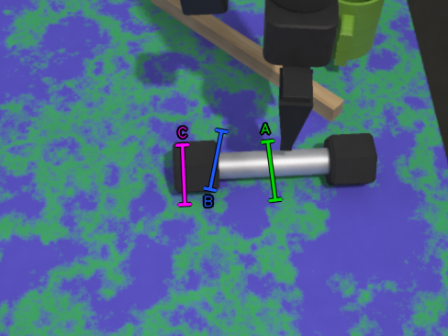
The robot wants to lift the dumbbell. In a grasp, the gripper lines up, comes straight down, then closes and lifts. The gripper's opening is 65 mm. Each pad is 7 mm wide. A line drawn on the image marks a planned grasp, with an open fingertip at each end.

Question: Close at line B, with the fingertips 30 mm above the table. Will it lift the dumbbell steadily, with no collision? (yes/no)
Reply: no
